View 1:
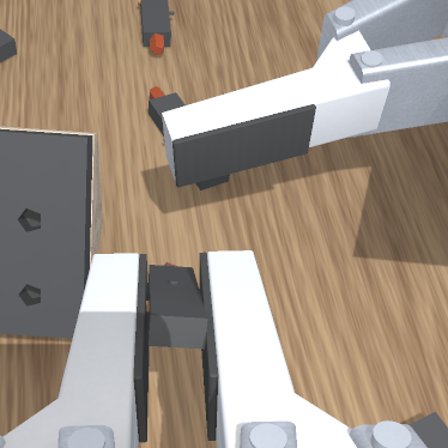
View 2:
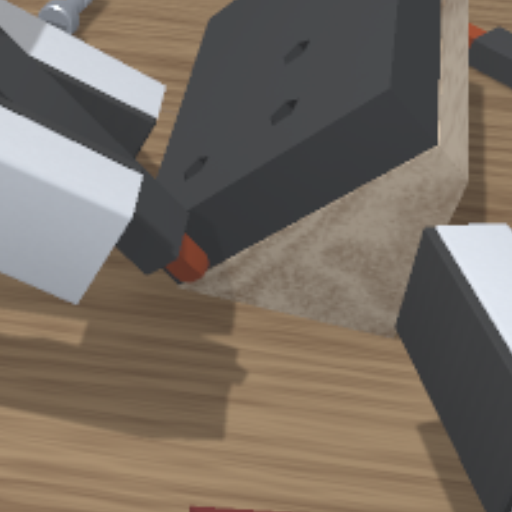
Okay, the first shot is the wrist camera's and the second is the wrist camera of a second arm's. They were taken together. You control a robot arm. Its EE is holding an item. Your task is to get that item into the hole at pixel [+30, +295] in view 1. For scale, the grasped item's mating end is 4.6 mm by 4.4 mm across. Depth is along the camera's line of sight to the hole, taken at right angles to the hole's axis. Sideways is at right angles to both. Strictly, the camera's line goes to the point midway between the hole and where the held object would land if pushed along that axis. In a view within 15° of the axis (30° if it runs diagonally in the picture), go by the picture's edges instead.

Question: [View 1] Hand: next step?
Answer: Shift the item 25.2 mm left and 16.4 mm away from the camera. Then slide it straight in.
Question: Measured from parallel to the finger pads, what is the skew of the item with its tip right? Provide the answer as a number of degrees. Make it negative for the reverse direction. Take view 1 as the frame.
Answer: -2.0
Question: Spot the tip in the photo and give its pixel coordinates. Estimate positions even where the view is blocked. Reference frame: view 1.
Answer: (169, 271)
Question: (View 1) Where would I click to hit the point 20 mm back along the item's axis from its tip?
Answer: (173, 297)
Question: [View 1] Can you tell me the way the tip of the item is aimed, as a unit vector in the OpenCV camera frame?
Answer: [-0.04, -0.33, 0.94]
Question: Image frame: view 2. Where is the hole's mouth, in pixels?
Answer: (195, 167)
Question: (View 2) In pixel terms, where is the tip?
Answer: (198, 273)
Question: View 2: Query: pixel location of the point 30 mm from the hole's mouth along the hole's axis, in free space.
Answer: (55, 22)
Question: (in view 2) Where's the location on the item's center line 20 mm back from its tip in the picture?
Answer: (89, 168)
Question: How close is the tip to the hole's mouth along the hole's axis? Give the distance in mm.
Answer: 0.2 mm
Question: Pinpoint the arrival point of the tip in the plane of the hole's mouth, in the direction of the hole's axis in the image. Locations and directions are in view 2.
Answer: (199, 274)
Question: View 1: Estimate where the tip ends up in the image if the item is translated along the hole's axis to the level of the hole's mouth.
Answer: (169, 271)
